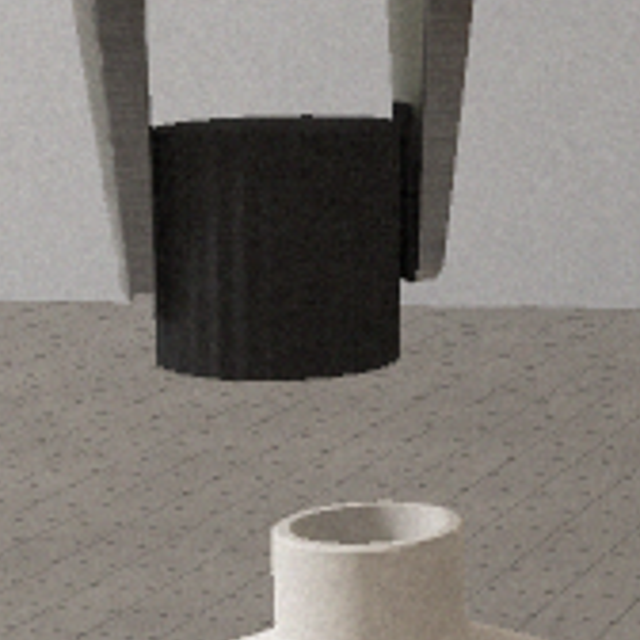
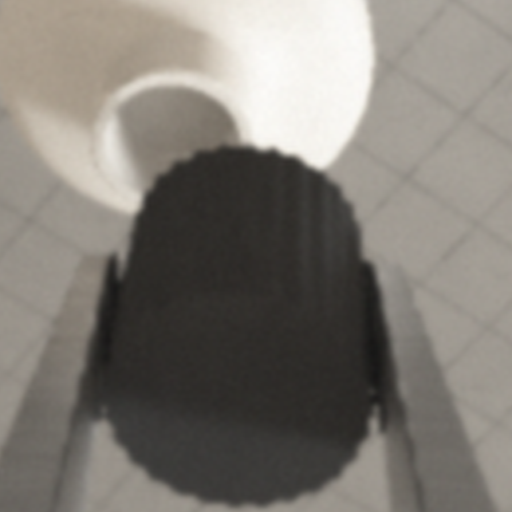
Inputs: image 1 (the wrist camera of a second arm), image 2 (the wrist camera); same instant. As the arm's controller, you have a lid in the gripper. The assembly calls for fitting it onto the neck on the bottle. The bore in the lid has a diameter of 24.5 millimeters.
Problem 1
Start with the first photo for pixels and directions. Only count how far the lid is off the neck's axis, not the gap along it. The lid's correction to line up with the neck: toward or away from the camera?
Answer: Away
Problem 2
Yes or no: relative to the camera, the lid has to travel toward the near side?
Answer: No
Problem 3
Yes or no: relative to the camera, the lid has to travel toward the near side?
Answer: No
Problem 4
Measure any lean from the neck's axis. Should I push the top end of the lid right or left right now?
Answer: Left
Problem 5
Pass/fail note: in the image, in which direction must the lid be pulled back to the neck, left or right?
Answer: Right
